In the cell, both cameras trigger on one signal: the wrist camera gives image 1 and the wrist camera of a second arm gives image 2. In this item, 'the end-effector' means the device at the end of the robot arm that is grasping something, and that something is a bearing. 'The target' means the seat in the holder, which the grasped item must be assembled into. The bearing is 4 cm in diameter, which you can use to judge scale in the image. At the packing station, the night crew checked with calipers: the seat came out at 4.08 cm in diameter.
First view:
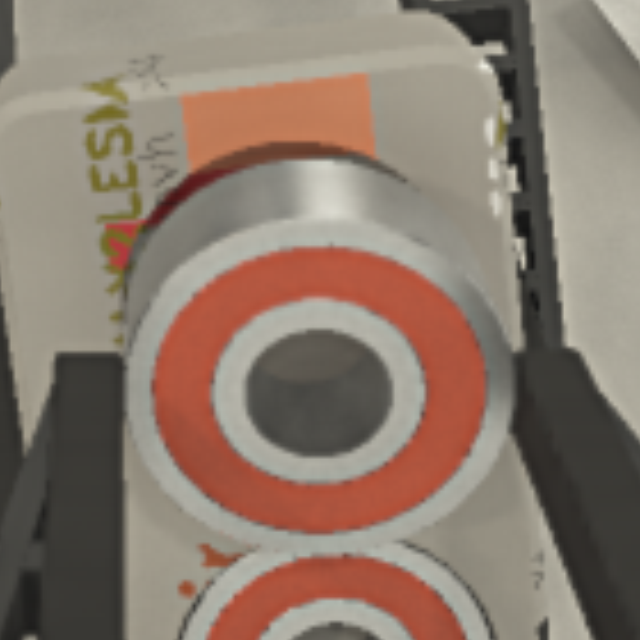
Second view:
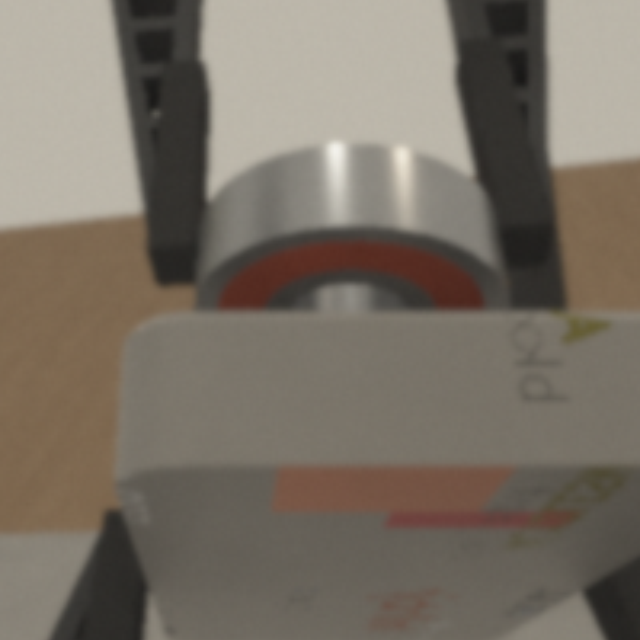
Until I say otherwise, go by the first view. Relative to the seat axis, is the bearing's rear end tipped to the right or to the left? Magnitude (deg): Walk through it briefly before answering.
Leading end at (305, 323)
10 mm back along its center line: (315, 380)
If it were straight, that would be at (319, 371)
The difference has a component of 5.7 px to the left
At about 9.7 px/mm, that's 5.7 / 9.7 = 0.6 mm
Its rear end leans asin(0.6 / 10) = 3° that way, so its leading end points to the right
Answer: 3 deg left
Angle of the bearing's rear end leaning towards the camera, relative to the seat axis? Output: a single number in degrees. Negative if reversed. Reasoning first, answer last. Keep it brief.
Leading end at (305, 323)
10 mm back along its center line: (315, 380)
If it were straight, that would be at (319, 371)
The difference has a component of 7.7 px further from the camera
At about 8.96 px/mm, that's 7.7 / 8.96 = 0.9 mm
Its rear end leans asin(0.9 / 10) = 5° that way, so its leading end points nearer to the camera
Answer: -5
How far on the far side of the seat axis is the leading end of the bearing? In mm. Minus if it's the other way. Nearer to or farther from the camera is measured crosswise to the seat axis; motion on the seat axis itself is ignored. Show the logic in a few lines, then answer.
The first view: leading end at (305, 323), seat at (292, 304)
The second view: leading end at (349, 316), seat at (356, 405)
Let g be the gap along the axis, d the offset away from the first view's camera, and s the offset to the right in the first view
s ≈ 0.9 mm
In the first view it looks 2.2 mm out along the axis: 0.47 g + 0.88 d = 2.2
In the second view it looks 11.2 mm out along the axis: 0.94 g - 0.32 d + 0.09 s = 11.2
Solving: g = 10.7 mm, d = -3.2 mm
Answer: -3.2
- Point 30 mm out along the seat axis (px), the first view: (332, 454)
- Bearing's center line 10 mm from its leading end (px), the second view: (346, 251)
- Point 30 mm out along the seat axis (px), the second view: (339, 200)
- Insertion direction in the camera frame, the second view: [0.00, 0.83, -0.56]
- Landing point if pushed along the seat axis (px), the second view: (355, 396)
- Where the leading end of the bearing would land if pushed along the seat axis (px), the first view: (293, 278)
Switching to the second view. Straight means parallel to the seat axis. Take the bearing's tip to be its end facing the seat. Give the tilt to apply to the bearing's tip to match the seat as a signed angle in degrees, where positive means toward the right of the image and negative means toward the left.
+2°
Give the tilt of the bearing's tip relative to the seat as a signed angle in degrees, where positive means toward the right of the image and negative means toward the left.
-2°
